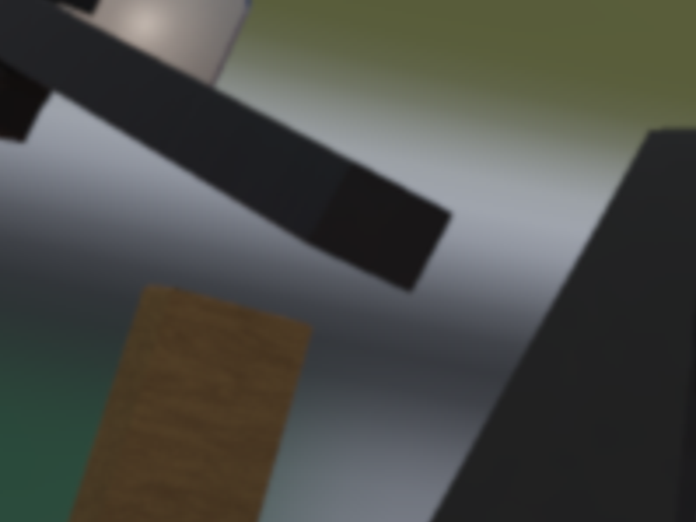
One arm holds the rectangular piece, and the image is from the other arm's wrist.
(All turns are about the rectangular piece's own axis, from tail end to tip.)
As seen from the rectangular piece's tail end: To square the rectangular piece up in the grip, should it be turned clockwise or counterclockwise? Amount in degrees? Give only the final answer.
Clockwise, 6 deg
